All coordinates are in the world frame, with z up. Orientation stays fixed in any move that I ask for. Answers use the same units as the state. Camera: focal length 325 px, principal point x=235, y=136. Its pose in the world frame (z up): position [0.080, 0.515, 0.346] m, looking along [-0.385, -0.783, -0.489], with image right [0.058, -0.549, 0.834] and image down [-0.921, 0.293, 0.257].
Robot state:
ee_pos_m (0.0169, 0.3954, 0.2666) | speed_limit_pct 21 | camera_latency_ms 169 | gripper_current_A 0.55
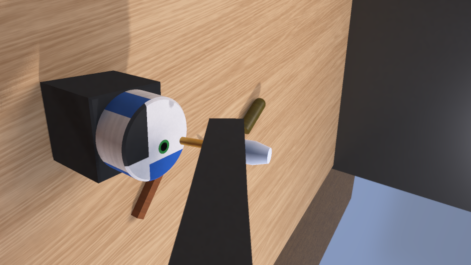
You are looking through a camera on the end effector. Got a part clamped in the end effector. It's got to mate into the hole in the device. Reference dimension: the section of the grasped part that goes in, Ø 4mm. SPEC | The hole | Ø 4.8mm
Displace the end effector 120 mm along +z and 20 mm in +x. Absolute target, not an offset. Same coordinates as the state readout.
(0.0369, 0.3954, 0.3866)
